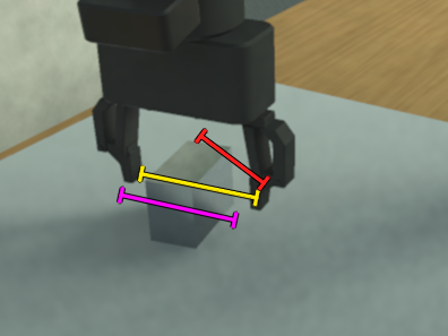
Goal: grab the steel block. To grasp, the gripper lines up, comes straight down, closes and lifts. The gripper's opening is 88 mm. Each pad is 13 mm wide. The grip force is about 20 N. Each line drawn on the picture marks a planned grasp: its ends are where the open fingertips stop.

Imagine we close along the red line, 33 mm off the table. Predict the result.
It slips out as the fingers close.
